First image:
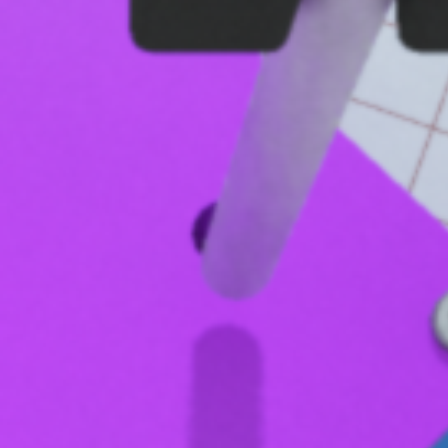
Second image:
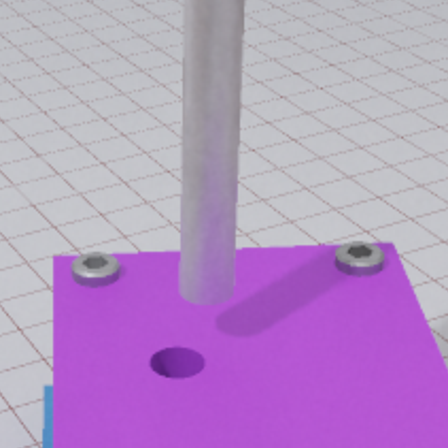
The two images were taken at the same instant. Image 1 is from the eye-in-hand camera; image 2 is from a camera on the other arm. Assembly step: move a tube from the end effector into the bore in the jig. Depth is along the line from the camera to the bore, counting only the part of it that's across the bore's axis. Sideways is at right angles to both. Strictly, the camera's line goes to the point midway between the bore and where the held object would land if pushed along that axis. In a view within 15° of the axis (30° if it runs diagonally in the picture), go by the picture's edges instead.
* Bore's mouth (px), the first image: [227, 234]
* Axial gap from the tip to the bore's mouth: 7 mm
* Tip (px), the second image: [206, 290]
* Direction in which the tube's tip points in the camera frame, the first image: [0.00, 0.19, 0.98]
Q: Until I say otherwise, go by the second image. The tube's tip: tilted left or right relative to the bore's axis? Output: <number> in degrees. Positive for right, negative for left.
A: -1
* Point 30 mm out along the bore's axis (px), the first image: [268, 117]
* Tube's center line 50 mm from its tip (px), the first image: [316, 53]
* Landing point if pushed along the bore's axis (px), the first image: [227, 288]
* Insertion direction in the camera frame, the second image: [0.05, 0.86, 0.50]
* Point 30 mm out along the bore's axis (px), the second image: [176, 125]
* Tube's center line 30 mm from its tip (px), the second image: [213, 44]
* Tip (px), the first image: [236, 265]
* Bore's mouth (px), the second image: [177, 362]
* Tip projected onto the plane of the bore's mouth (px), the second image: [206, 344]
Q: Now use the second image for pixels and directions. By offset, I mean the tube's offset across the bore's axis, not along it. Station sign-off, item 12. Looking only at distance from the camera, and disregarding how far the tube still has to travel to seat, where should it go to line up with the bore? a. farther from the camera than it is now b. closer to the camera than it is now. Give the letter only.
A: b
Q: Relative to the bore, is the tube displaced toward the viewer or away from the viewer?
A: Away from the viewer
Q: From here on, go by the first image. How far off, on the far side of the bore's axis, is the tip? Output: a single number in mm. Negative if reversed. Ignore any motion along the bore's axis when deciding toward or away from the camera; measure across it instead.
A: -5
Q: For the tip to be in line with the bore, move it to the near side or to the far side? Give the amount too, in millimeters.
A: Far side, 5 mm
